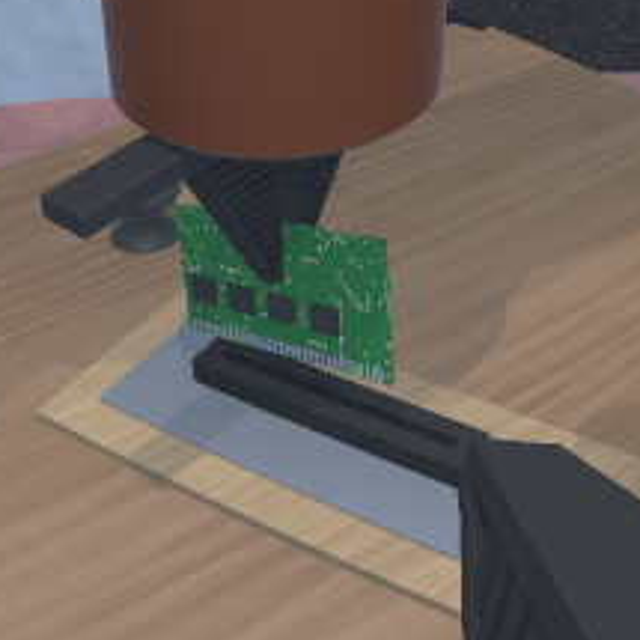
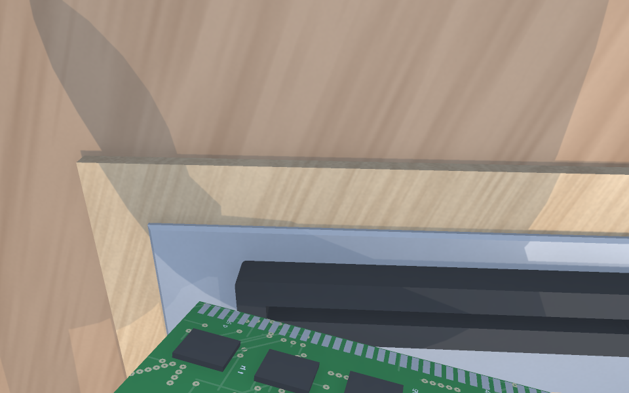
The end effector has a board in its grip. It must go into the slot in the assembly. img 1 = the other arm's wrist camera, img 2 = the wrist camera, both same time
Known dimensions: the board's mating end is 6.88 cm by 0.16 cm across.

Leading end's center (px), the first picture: [285, 354]
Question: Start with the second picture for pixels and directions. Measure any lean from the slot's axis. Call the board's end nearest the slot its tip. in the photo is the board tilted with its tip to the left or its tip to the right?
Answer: right
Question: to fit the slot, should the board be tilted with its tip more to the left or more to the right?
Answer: left
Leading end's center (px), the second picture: [373, 349]
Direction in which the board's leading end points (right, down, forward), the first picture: [0.07, 0.93, 0.36]
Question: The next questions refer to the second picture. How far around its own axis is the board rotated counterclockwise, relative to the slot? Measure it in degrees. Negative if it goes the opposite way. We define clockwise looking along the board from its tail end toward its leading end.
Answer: -7
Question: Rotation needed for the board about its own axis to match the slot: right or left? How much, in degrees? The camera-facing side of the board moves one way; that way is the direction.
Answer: Left, 7°
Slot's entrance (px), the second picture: [446, 320]
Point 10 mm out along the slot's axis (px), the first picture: [333, 366]
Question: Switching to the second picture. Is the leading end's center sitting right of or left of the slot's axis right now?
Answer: Left
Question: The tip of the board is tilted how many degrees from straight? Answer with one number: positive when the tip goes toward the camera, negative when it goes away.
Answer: -12°
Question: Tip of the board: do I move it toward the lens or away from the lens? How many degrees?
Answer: Toward the lens, 12°
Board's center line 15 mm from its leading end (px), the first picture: [279, 301]
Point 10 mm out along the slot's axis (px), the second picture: [456, 358]
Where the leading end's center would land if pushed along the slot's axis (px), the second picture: [371, 319]
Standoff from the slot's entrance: 8.2 mm
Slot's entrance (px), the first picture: [334, 396]
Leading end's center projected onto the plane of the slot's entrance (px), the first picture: [286, 378]
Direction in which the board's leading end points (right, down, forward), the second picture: [0.24, -0.28, 0.93]
